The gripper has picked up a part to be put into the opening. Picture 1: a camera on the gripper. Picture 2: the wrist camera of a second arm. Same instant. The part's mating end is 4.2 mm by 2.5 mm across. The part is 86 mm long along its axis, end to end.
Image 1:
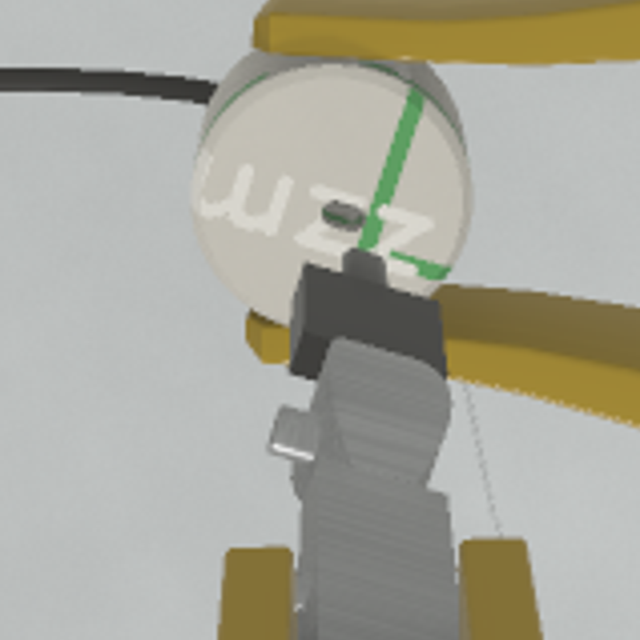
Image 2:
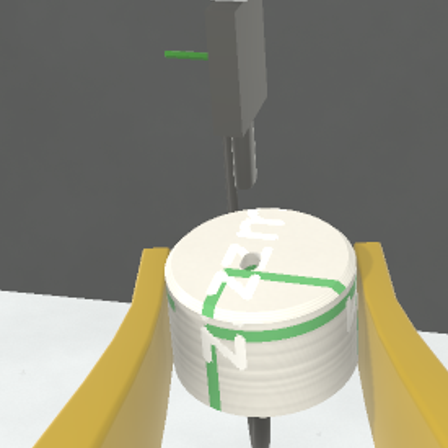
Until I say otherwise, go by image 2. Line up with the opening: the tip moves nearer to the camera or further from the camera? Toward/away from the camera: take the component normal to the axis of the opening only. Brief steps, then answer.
Image 2: tip at (245, 182), opening at (250, 261)
Image 1: tip at (363, 263), opening at (343, 216)
Let g be the gap along the axis, d the offset away from image 2's camera, and s the offset to the right in image 2
s ≈ 0.1 mm
In image 2 it looks 10.2 mm out along the axis: 0.83 g + 0.56 d = 10.2
In image 1 it looks 1.8 mm across the axis (right is positive): -1.0 d + 0.01 s = 1.8
Solving: g = 13.5 mm, d = -1.8 mm
So: Further
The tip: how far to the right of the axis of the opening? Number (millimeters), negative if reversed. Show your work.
Tip at (245, 182), opening at (250, 261)
Gap along the axis ≈ 13.5 mm
Pushed straight in, it lands at (252, 268)
Its miss has a component of 0.7 px to the right
Scale that way ≈ 7.19 px/mm
Offset = 0.7 / 7.19 = 0.1 mm
So: 0.1
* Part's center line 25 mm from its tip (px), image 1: (368, 365)
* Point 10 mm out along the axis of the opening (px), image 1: (344, 251)
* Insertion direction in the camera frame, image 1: [-0.02, -0.21, 0.98]
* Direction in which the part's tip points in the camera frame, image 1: [-0.02, -0.21, 0.98]
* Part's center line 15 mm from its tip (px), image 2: (239, 79)
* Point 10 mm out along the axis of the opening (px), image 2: (246, 198)
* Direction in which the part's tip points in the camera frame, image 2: [0.05, 0.94, 0.33]
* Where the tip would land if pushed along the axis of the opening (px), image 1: (361, 215)
